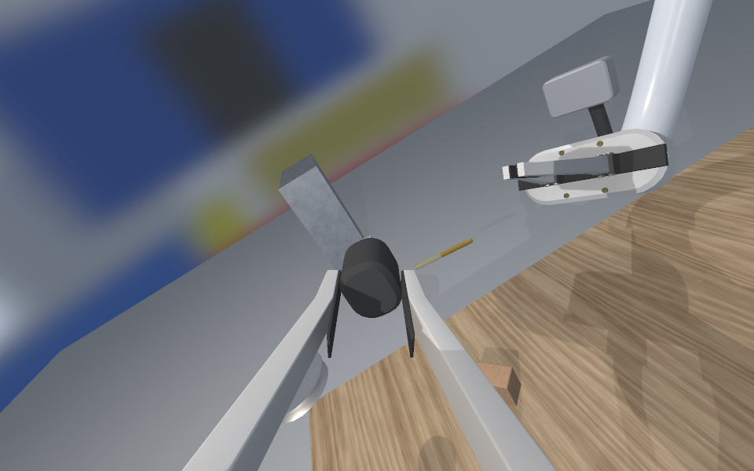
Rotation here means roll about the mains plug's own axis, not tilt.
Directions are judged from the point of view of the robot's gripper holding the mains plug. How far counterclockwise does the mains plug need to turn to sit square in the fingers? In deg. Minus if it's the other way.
-29
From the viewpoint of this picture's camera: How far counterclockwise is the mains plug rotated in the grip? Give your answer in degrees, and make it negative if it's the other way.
29
